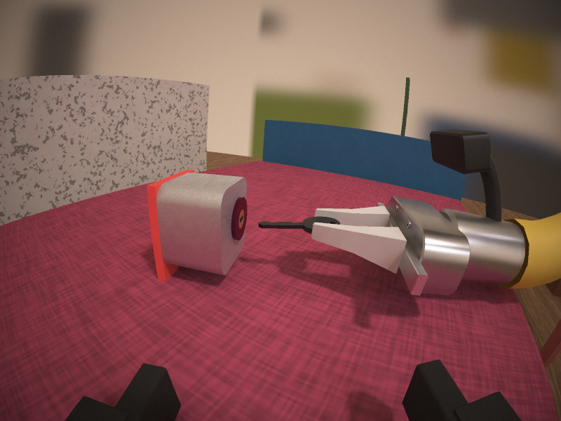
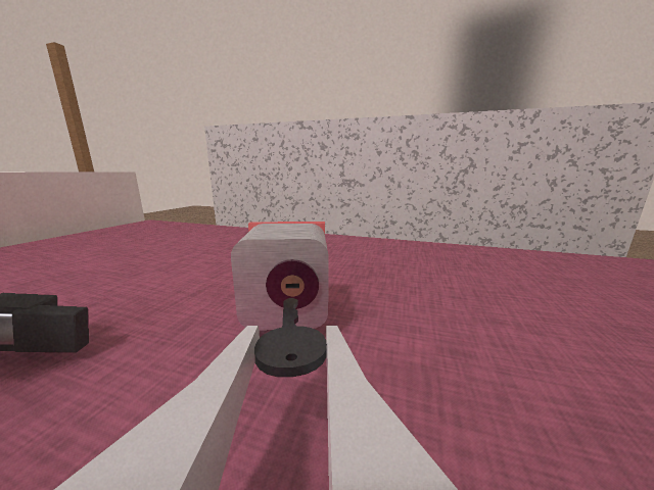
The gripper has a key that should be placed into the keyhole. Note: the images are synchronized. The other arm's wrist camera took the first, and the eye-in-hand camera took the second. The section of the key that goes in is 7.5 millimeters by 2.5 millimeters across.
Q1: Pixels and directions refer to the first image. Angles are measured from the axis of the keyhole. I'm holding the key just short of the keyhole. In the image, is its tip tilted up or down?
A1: Down
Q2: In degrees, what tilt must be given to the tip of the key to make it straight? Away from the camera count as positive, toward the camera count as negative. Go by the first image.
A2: +3°
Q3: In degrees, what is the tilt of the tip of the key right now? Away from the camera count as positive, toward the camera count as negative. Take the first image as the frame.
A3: -3°
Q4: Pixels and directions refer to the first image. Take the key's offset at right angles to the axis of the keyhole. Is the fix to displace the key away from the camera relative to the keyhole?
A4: No
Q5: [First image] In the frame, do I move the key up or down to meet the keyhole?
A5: up
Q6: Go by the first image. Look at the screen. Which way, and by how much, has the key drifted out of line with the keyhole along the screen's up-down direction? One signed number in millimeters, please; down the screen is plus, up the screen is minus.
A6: +2.4 mm
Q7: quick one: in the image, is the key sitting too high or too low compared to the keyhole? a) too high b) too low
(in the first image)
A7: b
